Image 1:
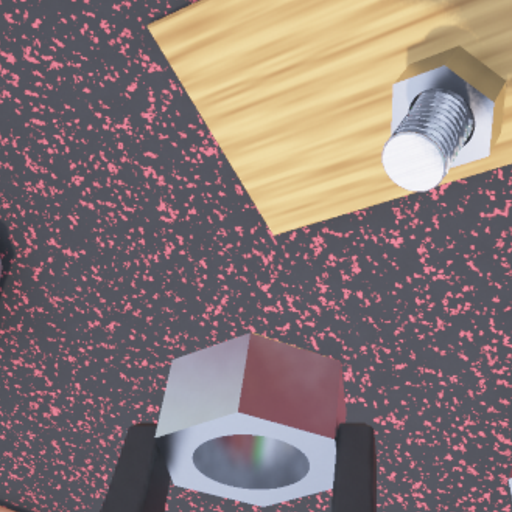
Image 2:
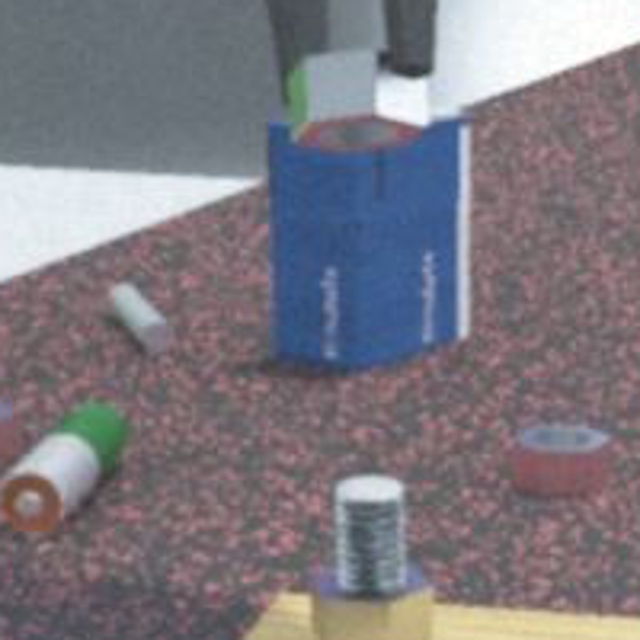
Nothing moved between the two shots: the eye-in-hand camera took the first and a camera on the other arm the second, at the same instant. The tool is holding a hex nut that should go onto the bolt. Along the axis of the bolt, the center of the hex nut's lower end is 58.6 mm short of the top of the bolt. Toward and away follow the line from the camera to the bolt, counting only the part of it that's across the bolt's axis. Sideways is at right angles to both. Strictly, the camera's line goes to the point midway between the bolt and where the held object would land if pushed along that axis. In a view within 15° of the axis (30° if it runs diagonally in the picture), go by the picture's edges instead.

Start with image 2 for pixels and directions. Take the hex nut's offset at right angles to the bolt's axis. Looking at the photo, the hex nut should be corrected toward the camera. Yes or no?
No
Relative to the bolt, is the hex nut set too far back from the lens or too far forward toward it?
Too far forward toward the lens, 1 mm.
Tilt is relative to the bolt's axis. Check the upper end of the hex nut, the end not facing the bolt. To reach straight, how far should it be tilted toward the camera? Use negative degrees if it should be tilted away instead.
23°
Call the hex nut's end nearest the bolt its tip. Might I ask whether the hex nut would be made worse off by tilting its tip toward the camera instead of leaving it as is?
Yes
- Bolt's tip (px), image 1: [413, 163]
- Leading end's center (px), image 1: [262, 384]
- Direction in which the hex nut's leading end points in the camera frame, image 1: [0.00, -0.74, 0.67]
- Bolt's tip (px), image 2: [369, 487]
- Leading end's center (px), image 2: [358, 134]
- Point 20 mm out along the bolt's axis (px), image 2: [367, 372]
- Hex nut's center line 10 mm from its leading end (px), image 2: [355, 71]
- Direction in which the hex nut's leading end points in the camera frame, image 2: [0.05, 1.00, 0.00]
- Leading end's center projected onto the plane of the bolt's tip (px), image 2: [365, 488]
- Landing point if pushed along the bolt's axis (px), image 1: [413, 158]
